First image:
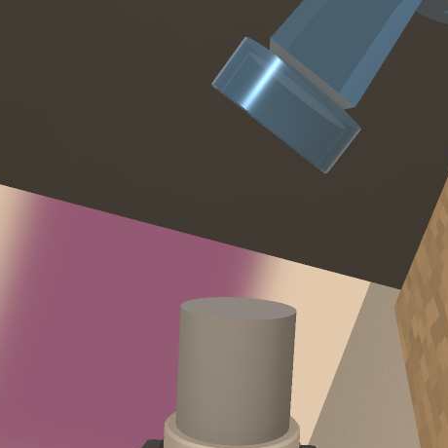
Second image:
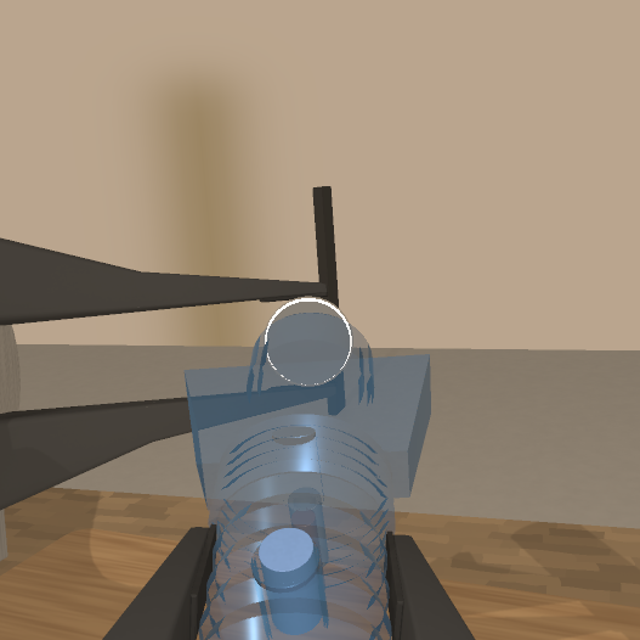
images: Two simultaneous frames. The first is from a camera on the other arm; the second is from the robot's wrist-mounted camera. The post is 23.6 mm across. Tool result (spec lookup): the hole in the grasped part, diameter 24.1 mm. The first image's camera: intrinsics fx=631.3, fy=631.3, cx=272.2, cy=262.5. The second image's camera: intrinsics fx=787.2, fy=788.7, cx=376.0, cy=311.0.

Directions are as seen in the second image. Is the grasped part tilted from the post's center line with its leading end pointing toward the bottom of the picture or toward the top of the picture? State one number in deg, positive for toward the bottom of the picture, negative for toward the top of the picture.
-34
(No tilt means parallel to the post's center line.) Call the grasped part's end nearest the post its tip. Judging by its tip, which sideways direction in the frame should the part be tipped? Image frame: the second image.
Left
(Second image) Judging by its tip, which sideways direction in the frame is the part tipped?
Right
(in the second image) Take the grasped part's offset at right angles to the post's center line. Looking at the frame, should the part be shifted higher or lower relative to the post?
Higher
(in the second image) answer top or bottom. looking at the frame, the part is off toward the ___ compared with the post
bottom
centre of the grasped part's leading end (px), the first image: (269, 130)
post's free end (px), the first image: (238, 307)
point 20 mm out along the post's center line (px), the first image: (243, 209)
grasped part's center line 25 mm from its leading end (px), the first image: (348, 24)
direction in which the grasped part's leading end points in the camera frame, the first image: [-0.61, 0.78, 0.16]
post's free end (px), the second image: (308, 342)
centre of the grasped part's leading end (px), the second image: (312, 362)
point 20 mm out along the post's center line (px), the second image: (308, 343)
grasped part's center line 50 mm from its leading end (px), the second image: (302, 527)
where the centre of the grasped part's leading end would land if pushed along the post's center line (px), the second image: (311, 357)
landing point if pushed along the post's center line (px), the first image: (259, 307)
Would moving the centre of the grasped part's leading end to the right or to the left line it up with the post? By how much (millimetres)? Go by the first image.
left, 4.2 mm
